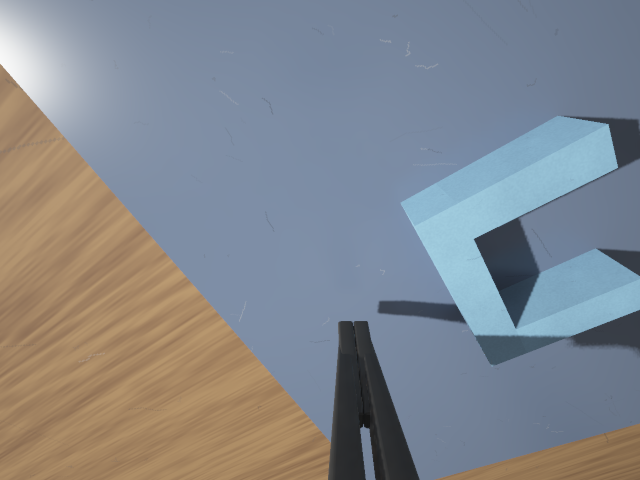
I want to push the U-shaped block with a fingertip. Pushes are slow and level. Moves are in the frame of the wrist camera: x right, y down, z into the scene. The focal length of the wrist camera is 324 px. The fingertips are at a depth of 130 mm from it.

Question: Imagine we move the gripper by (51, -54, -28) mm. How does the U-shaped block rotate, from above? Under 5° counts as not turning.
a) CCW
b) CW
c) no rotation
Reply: b

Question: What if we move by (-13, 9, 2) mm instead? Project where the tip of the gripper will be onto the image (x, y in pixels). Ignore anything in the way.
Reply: (319, 348)
